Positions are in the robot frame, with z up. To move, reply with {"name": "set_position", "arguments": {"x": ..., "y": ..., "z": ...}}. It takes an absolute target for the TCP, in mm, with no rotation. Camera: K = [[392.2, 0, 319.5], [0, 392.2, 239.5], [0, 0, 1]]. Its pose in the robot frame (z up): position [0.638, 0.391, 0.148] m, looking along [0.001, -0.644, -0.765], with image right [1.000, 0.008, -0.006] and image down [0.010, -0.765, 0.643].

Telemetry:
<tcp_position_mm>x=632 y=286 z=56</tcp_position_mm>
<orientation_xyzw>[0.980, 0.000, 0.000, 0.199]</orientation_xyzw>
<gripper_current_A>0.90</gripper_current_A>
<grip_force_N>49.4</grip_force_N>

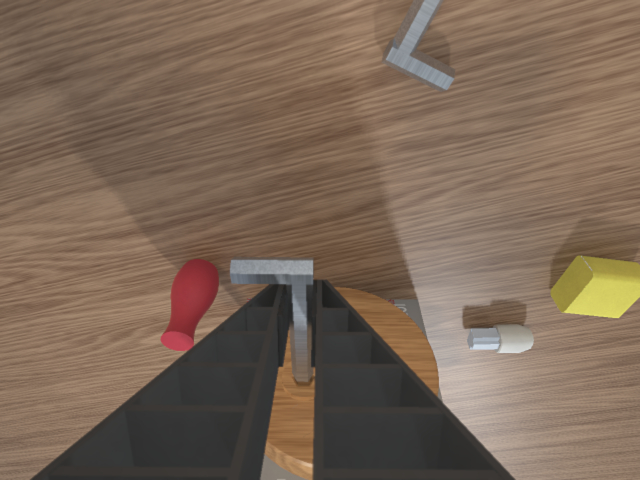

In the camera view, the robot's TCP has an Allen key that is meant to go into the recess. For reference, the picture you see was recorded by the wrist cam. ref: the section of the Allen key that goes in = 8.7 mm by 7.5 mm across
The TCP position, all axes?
x=632 y=286 z=56
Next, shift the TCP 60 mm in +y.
{"name": "set_position", "arguments": {"x": 632, "y": 346, "z": 56}}
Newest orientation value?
[0.980, 0.000, 0.000, 0.199]
